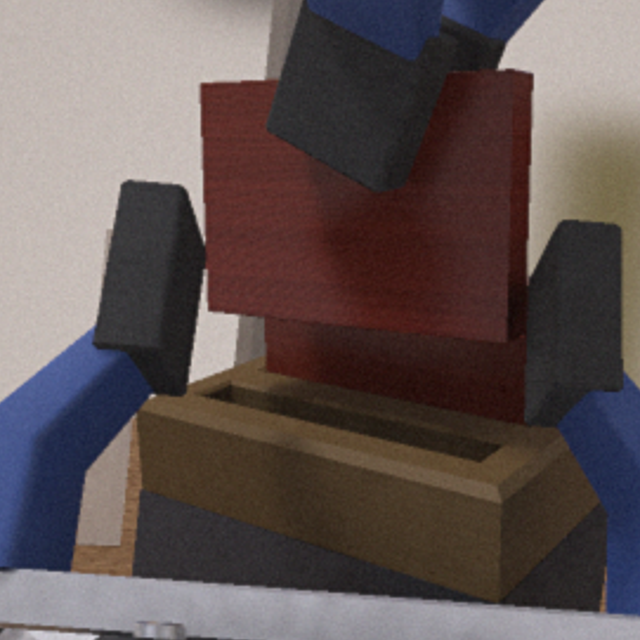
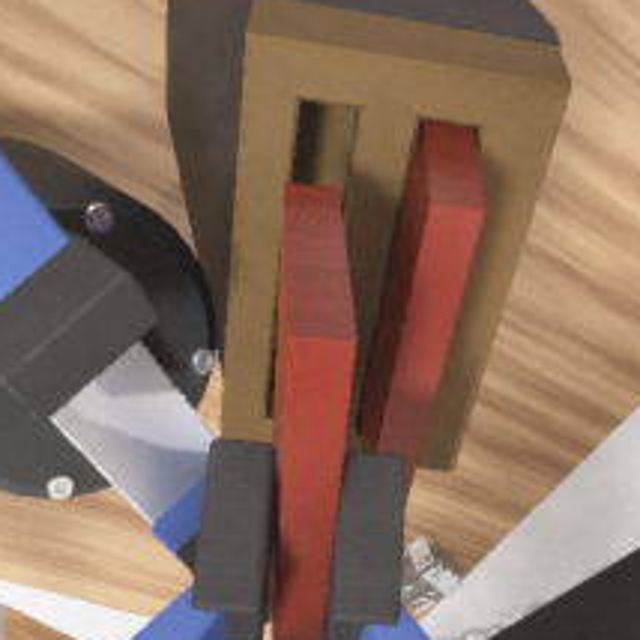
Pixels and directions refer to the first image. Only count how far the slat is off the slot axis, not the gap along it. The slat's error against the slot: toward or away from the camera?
Toward

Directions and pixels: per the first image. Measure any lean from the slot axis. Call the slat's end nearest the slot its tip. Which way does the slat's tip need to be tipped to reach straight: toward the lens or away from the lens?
Away from the lens, by 5°.

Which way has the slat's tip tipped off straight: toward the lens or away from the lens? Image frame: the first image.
Toward the lens, by 5°.

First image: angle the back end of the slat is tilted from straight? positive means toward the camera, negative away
-5°

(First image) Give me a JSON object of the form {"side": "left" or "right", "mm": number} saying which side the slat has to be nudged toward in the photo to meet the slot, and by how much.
{"side": "left", "mm": 2.7}
